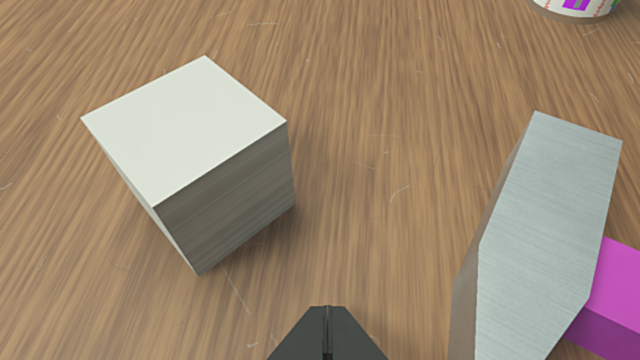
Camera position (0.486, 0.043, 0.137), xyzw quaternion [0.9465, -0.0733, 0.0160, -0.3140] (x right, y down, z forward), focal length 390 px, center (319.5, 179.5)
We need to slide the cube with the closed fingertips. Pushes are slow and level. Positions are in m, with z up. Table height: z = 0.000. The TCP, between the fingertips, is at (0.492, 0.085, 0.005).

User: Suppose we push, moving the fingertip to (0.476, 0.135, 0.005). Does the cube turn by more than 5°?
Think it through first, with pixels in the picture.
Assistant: The push goes from (327, 311) to (267, 195).
In the picture, it goes mostly up.
The center of mass is at (201, 165). Projected to the push's height, it's at (213, 193).
The push's line passes right of the center of mass.
Pushing up, right of the center of mass, turns it counterclockwise.
Answer: Yes.
